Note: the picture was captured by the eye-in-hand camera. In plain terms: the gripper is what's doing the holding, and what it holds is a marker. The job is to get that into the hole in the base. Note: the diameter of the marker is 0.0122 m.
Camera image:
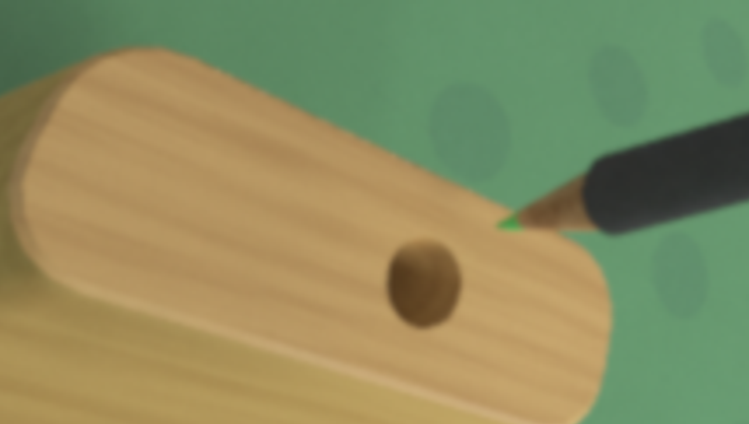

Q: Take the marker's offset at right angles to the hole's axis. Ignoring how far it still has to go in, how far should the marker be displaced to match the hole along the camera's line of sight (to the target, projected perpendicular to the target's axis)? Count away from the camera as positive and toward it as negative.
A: -11.4 mm
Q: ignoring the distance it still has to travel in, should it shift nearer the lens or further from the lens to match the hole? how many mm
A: nearer the lens, 11.4 mm
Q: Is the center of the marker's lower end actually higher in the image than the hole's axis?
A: yes
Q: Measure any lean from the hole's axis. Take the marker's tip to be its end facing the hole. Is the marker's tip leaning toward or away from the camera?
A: It's leaning away from the camera.
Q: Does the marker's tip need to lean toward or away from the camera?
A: It needs to lean toward the camera.
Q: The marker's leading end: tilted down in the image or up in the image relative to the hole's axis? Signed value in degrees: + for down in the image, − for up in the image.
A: -3
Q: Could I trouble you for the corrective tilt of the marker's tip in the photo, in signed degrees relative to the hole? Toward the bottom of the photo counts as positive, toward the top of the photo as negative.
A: +3°
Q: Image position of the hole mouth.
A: (425, 282)
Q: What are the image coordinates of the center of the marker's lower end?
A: (499, 226)
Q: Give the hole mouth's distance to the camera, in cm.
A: 20.6 cm
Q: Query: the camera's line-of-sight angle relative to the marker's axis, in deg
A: 41 degrees
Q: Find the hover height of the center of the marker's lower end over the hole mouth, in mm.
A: 4.1 mm
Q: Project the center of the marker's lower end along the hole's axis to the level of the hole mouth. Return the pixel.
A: (477, 233)
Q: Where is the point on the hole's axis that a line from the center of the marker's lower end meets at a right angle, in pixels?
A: (447, 274)
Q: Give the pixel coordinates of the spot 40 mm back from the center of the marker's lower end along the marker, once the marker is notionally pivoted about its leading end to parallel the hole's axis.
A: (718, 146)
